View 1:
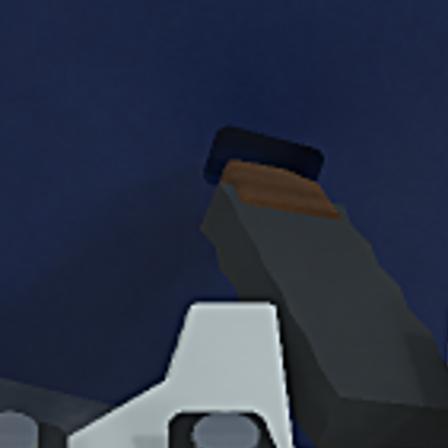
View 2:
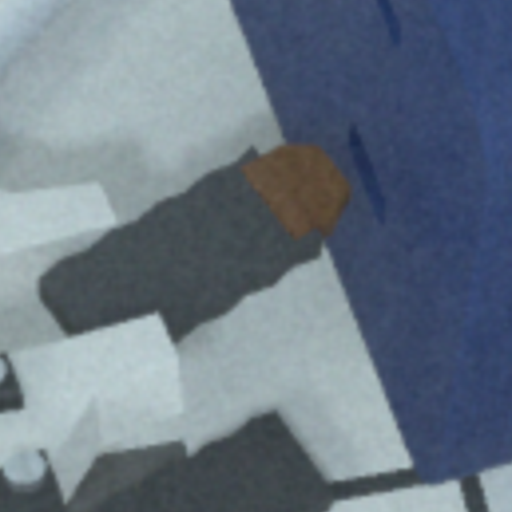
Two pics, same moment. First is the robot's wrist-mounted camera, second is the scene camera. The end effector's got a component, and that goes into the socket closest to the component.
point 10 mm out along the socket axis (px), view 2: [285, 197]
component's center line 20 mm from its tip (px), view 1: [321, 298]
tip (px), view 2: [333, 173]
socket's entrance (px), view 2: [367, 174]
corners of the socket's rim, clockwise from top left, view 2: [351, 115], [386, 202], [382, 233], [348, 147]

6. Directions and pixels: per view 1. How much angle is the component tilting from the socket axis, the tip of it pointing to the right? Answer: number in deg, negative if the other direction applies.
-15
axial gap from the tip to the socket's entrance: 3.6 mm

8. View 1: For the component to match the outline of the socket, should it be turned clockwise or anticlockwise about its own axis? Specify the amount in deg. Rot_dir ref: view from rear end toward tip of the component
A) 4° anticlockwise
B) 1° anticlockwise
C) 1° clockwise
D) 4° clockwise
A

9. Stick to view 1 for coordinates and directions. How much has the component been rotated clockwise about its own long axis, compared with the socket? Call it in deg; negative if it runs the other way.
4
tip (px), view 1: [251, 180]

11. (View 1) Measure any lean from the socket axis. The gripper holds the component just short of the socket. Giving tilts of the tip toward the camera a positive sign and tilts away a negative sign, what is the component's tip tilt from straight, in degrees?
+7°

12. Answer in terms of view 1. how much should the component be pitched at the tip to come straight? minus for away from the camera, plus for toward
-7°
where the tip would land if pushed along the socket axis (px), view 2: [363, 164]
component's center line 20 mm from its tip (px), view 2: [191, 258]
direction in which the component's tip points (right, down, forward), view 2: [0.82, -0.49, 0.30]

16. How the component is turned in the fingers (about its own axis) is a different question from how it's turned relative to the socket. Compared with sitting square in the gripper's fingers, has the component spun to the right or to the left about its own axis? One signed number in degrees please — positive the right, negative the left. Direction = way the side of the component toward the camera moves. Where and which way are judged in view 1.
21
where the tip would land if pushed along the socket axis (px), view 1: [250, 164]
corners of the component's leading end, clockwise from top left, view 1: [229, 158], [288, 169], [274, 202], [215, 192]
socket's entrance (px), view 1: [263, 166]
